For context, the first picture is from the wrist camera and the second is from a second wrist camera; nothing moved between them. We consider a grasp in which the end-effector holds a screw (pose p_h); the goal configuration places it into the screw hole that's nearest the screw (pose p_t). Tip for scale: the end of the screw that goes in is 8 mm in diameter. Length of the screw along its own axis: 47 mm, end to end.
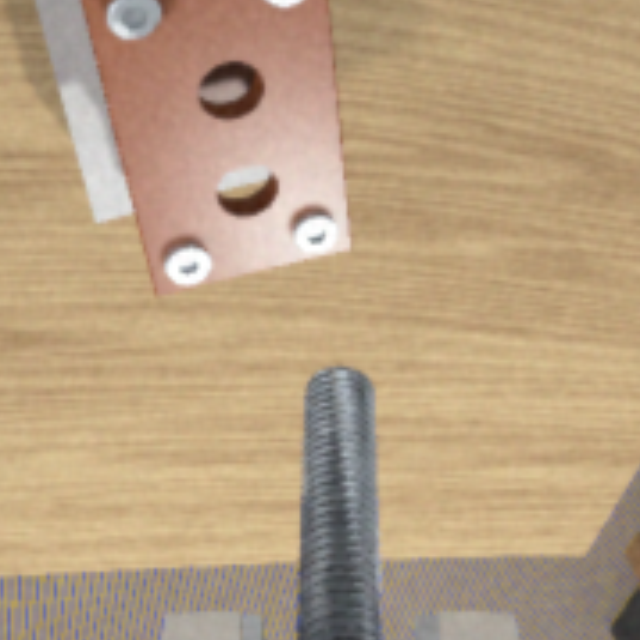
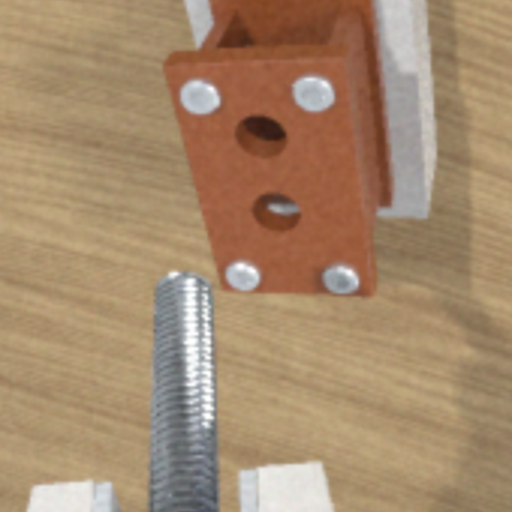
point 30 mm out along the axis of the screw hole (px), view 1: [301, 319]
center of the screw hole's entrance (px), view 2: [261, 136]
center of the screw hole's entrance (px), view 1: [247, 191]
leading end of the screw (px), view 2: [183, 291]
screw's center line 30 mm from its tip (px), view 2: [183, 468]
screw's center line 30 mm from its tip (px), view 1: [339, 603]
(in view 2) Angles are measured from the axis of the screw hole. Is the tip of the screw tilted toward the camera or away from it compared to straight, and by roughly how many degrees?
Away from the camera, 6°
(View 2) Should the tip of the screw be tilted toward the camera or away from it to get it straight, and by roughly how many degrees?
Toward the camera, 6°
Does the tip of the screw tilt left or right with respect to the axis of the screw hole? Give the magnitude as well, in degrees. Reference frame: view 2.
left, 14°
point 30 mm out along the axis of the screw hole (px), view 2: [216, 248]
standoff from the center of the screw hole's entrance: 41.4 mm
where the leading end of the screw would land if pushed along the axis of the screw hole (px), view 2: [251, 128]
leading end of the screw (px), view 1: [339, 390]
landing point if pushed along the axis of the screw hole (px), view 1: [259, 199]
